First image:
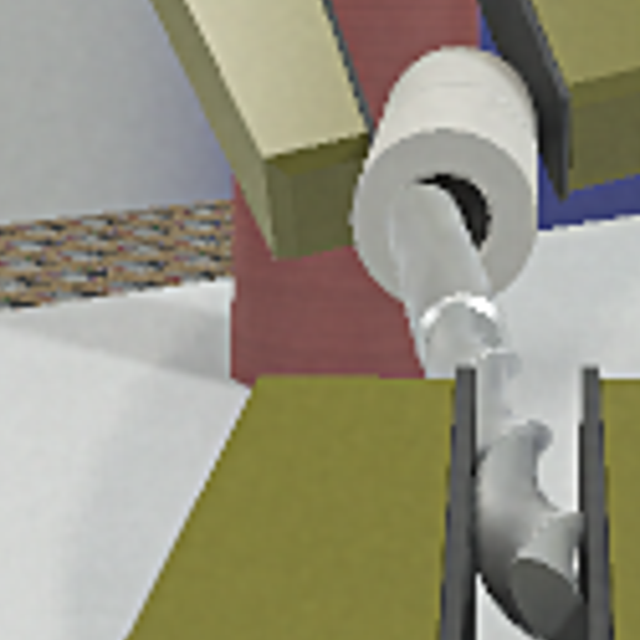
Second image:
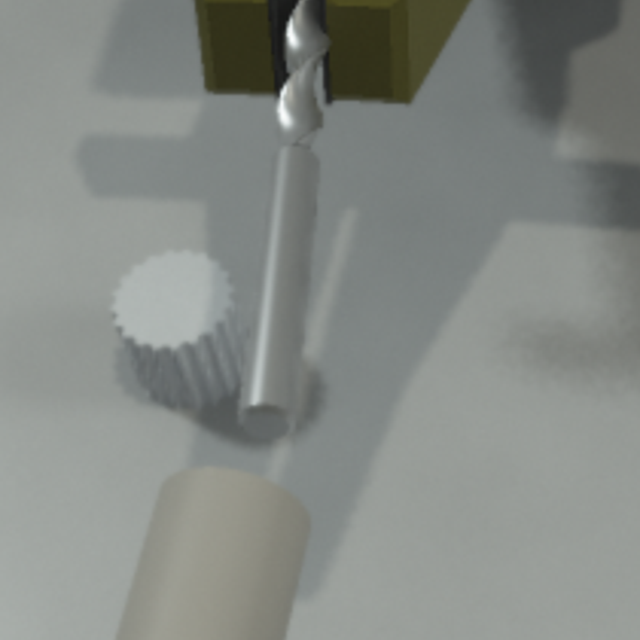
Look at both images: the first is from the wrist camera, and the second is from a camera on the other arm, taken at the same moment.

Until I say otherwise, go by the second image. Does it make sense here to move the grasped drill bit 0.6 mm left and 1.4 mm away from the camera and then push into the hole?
No. Tilt the grasped drill bit's tail end 6° right, pivoting on its leading end. Then make that move, and guide it straight in.
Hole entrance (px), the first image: [444, 220]
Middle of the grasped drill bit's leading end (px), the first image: [421, 218]
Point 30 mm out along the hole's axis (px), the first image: [417, 384]
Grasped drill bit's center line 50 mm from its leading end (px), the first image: [547, 590]
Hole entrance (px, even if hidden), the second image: [234, 511]
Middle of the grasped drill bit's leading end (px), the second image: [266, 426]
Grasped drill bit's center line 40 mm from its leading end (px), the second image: [310, 14]
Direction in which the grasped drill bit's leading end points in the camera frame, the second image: [-0.15, 0.86, -0.49]
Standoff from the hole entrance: 5.5 mm
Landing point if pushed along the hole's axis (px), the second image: [246, 501]
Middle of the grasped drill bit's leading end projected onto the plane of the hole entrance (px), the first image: [426, 196]
